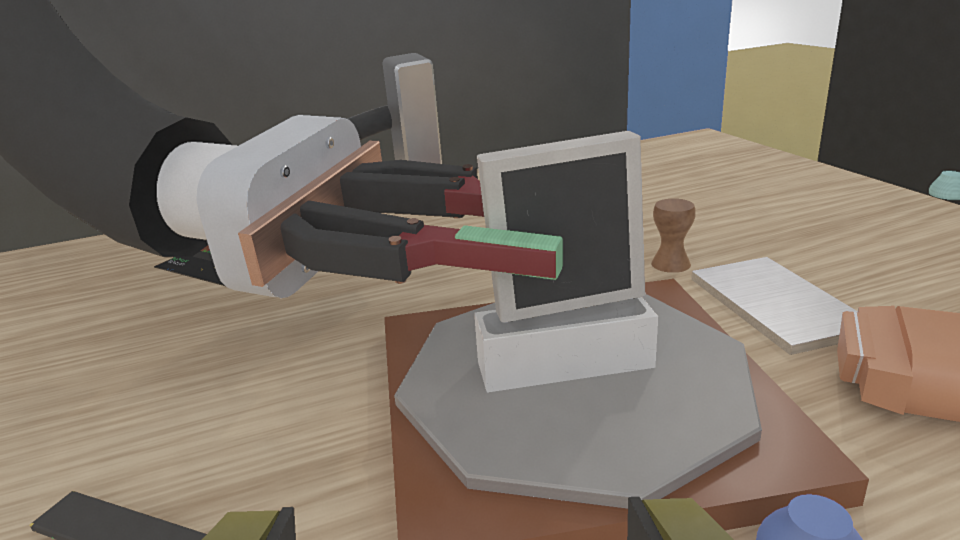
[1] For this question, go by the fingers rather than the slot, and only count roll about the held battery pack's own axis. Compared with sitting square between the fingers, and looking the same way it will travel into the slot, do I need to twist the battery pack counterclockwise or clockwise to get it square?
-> clockwise
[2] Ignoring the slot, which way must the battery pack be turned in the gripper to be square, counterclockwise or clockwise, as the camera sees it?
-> It must be turned clockwise in the gripper.
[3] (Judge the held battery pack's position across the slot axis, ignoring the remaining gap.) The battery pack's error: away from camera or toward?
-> Away from the camera.
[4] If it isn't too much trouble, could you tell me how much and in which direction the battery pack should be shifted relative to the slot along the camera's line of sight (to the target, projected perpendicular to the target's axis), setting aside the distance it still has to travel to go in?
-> 5 mm toward the camera
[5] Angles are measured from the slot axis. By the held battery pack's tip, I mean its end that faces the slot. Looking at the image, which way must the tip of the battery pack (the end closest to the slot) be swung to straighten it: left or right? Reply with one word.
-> left
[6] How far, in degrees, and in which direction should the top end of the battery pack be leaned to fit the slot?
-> 4° to the right
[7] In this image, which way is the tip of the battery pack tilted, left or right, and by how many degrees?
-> Right, 4 degrees
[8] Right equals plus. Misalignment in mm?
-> 3 mm
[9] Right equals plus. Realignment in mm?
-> -3 mm
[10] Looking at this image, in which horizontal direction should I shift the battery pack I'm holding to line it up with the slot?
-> To the left.
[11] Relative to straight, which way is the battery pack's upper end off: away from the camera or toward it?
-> Its upper end is off away from the camera.
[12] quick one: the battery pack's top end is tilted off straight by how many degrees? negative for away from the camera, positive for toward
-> -3°
